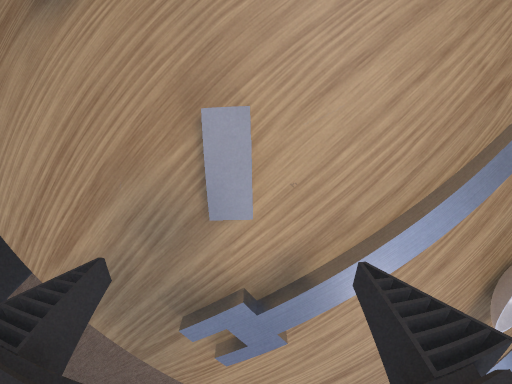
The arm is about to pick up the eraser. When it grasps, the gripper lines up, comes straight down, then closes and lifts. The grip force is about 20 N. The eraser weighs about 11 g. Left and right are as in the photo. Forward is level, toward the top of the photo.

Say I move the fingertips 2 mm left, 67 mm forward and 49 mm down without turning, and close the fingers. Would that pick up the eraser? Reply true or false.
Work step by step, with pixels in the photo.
Open fingertips: (132, 95) and (330, 90)
Their height above the table: 4 mm
Way in: clear.
Between the pads: nothing. They close 3 mm to the side of it.
Answer: false
